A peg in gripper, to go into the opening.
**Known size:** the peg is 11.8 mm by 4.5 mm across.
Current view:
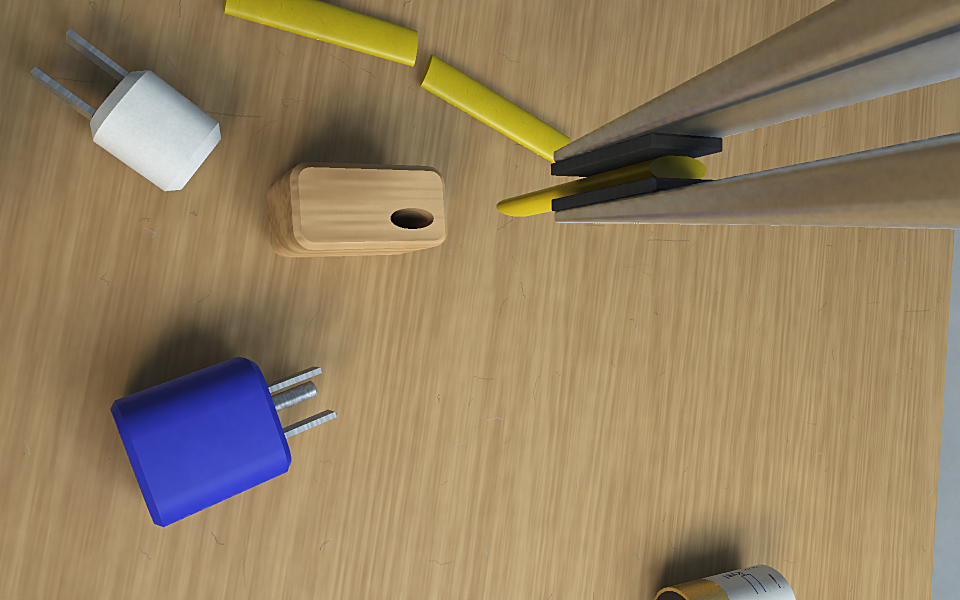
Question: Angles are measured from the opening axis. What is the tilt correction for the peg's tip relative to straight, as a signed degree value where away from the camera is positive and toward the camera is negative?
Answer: -6°
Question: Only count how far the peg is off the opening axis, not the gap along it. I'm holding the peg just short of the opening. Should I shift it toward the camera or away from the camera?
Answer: I should shift it toward the camera.
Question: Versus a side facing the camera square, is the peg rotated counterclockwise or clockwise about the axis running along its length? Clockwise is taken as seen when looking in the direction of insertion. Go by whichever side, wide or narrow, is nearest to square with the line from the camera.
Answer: Clockwise
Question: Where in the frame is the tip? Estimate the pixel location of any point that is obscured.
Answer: [518, 207]
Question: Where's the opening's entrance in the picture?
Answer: [412, 218]
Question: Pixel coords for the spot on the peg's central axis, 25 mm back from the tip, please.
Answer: [574, 194]
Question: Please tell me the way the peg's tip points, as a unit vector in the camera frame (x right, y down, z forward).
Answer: [-0.41, -0.01, 0.91]
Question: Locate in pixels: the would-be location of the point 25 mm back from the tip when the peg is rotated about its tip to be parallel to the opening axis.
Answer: [582, 190]
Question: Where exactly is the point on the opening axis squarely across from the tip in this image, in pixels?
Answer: [482, 196]
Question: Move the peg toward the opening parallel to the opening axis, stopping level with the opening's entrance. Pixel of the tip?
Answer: [444, 226]
